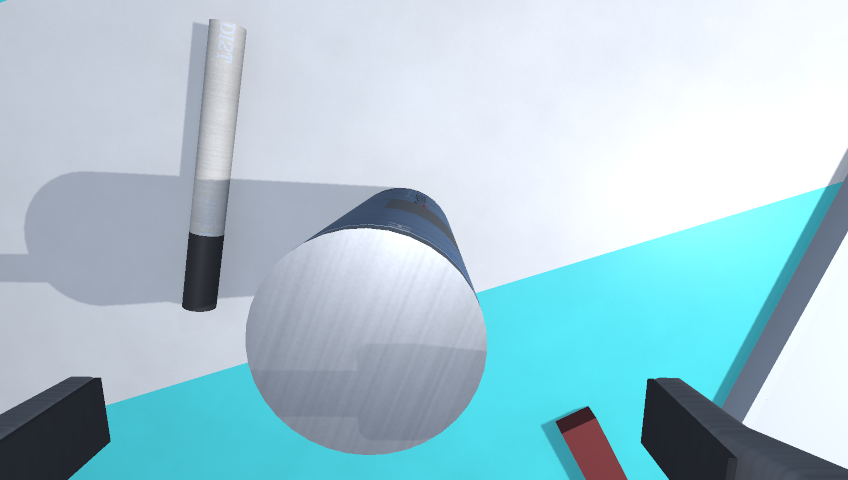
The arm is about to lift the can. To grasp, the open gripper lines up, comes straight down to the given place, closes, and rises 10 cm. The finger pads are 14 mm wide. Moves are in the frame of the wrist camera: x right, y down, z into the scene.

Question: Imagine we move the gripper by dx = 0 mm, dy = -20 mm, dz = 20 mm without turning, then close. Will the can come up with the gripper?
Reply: Yes
